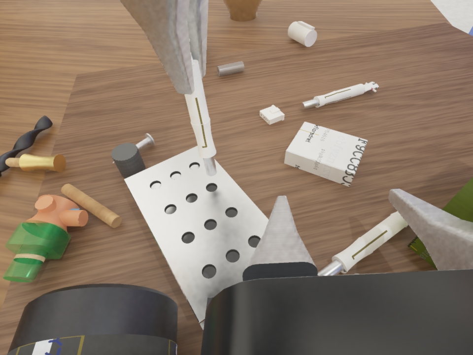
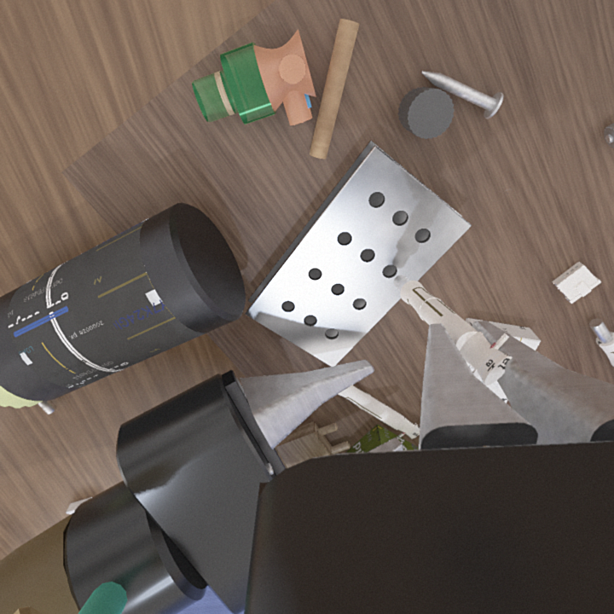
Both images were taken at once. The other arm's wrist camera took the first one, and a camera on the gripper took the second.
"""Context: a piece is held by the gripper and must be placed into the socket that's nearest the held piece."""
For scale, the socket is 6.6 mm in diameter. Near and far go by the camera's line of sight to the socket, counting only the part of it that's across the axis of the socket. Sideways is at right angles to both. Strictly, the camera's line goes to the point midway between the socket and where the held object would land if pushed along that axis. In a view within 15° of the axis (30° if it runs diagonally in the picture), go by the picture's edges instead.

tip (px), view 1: (211,172)
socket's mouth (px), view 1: (211,187)
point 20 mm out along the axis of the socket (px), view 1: (207,165)
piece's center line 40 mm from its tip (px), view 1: (198,110)
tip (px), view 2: (400,281)
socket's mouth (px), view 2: (389,271)
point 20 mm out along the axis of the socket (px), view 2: (397,291)
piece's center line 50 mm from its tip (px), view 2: (450,327)
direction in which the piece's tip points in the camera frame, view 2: [-0.13, -0.36, 0.92]
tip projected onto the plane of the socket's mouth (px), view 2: (395,271)
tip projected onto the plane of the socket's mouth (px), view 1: (213,183)
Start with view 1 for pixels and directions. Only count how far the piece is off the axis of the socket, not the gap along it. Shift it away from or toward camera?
Toward
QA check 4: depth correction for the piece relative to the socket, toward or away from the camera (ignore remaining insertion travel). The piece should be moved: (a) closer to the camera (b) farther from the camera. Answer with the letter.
a
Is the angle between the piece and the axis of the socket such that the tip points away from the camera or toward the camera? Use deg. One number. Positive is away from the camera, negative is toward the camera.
-11
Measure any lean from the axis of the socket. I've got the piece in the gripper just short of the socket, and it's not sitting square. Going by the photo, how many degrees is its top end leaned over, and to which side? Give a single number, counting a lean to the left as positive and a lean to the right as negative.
3°
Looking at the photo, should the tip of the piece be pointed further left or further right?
It should be pointed further left.
